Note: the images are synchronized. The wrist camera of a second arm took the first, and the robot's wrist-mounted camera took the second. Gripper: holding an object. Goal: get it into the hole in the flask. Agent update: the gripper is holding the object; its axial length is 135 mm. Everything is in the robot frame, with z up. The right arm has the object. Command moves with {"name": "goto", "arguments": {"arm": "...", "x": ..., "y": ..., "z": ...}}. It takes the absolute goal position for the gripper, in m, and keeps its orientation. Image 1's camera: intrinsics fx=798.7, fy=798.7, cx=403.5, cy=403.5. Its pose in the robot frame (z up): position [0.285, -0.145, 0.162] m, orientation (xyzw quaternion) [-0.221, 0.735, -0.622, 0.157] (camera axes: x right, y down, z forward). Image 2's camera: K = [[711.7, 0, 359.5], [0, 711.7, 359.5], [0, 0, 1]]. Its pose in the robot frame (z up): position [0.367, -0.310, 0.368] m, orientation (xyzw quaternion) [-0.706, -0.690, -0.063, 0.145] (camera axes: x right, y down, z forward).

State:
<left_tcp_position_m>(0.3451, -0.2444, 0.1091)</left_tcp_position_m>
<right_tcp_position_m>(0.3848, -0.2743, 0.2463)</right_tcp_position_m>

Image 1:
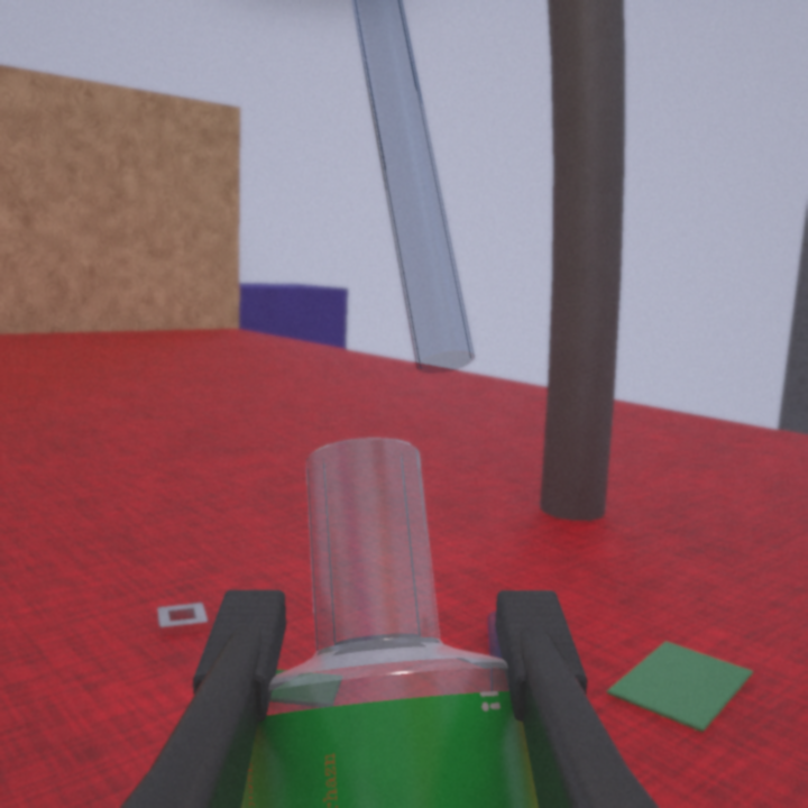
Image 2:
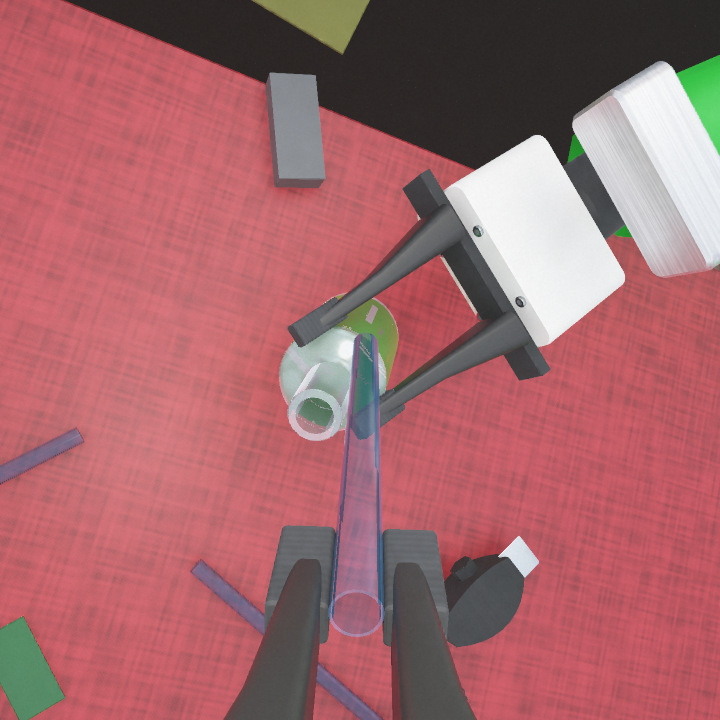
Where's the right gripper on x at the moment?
0.3848 m
